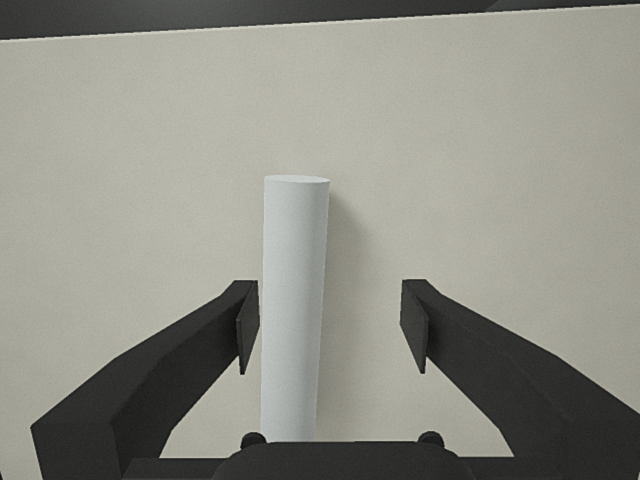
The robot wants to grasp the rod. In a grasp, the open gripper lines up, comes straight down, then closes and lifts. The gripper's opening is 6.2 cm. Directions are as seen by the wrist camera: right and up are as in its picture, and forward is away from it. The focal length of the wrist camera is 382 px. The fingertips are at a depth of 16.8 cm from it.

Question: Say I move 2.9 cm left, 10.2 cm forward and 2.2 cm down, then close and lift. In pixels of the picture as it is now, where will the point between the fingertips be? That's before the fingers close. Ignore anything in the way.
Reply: (285, 309)

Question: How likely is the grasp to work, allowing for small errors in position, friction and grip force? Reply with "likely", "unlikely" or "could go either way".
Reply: likely

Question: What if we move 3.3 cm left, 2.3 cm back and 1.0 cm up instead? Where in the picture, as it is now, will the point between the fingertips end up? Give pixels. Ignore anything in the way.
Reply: (244, 285)

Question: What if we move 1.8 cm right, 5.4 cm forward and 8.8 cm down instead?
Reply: (359, 438)
